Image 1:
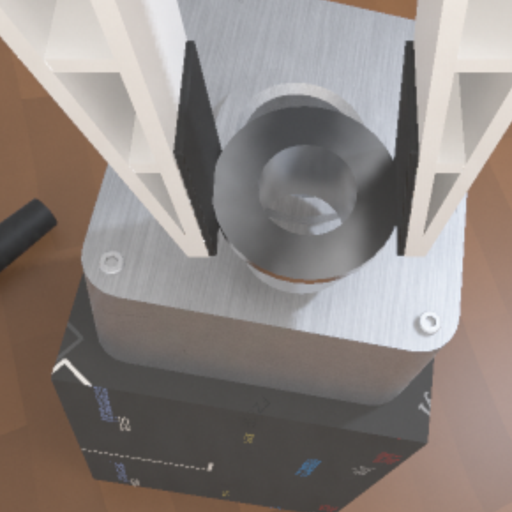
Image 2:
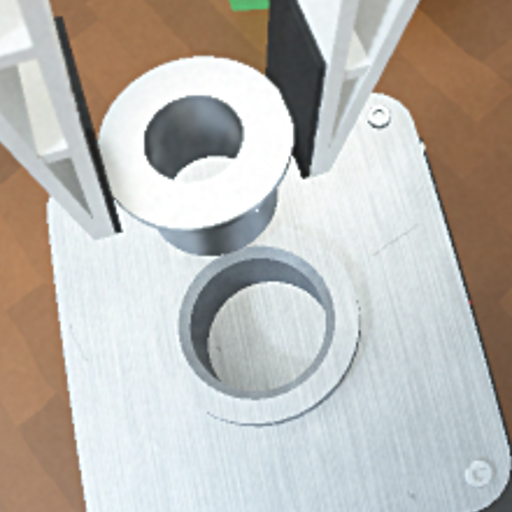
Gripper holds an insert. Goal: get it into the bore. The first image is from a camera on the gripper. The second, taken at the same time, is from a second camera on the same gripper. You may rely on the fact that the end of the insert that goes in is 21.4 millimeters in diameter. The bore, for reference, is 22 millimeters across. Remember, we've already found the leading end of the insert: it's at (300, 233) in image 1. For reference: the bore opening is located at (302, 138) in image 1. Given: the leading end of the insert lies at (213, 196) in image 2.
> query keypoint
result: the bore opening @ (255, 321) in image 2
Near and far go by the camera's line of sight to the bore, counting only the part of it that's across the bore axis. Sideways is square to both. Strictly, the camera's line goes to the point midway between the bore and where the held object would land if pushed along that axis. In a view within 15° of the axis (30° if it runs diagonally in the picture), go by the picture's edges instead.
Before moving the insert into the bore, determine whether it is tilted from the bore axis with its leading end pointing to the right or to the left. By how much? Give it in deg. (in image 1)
3° right
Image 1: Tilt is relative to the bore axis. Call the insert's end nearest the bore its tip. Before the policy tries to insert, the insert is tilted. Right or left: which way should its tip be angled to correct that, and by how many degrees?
Left, 3 degrees
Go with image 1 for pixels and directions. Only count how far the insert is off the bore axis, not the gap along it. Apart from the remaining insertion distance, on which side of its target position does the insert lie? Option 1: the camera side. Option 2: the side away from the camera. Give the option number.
1
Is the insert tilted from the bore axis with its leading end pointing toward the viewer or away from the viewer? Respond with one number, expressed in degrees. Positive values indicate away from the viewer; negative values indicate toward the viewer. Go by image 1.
+5
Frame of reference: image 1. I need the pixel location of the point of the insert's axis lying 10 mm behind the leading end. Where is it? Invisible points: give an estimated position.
(304, 211)
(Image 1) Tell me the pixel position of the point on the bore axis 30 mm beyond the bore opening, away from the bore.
(330, 37)
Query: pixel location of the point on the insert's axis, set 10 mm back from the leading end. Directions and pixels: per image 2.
(203, 166)
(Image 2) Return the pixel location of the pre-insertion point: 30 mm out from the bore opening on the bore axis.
(216, 265)
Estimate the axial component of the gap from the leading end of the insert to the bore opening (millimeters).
3.1
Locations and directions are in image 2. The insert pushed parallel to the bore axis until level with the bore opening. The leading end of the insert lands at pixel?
(217, 203)
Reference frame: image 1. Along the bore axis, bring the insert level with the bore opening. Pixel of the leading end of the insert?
(297, 241)
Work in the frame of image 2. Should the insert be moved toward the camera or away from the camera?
toward the camera
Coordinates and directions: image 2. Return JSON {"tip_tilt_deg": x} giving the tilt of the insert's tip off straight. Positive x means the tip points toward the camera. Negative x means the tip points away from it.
{"tip_tilt_deg": 3}
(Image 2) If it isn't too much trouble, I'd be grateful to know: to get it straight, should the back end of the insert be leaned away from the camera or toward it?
Toward
